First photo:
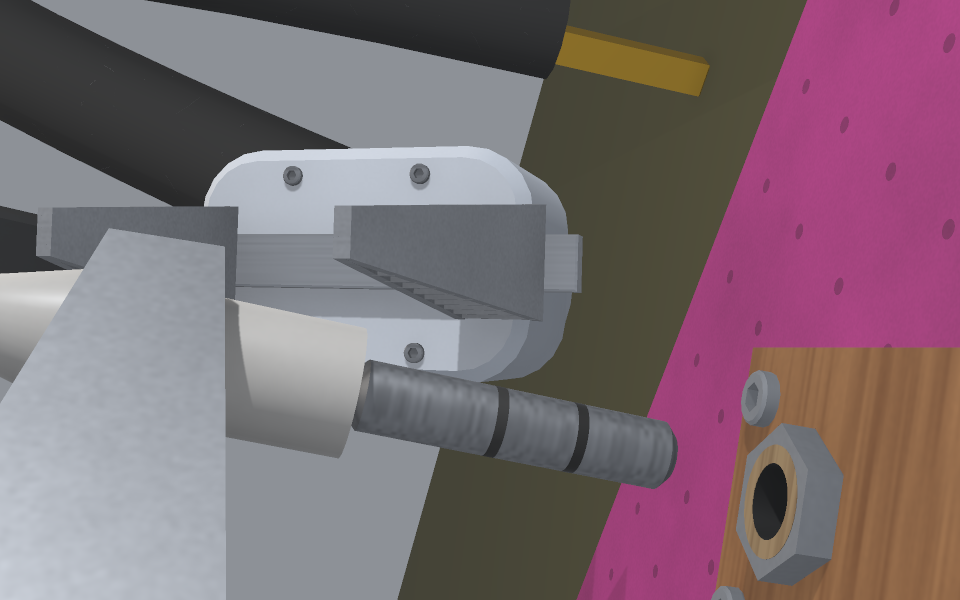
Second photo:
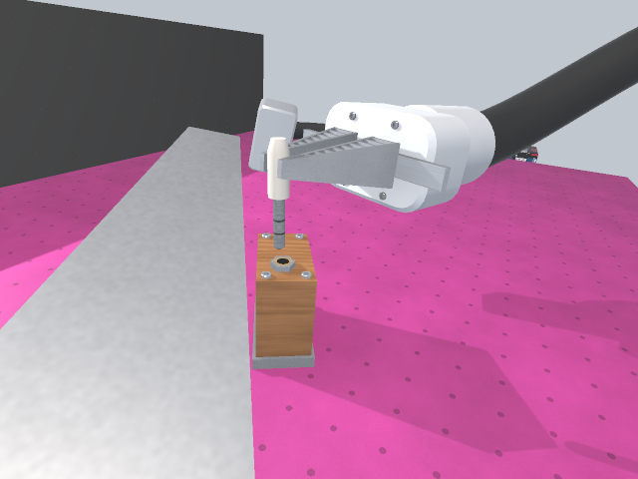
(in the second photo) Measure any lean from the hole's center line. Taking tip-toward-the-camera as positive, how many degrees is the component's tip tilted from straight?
2.0 degrees
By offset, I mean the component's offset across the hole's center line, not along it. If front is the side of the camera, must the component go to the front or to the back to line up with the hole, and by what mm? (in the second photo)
To the back, 2.0 mm.
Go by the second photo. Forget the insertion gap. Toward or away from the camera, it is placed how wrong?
Too much toward the camera
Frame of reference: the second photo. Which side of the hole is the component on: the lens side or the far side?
the lens side
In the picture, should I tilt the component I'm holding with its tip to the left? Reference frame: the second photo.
Yes
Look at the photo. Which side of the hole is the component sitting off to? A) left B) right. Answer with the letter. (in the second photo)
A
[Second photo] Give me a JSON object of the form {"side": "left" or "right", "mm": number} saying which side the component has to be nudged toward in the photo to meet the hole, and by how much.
{"side": "right", "mm": 2.3}
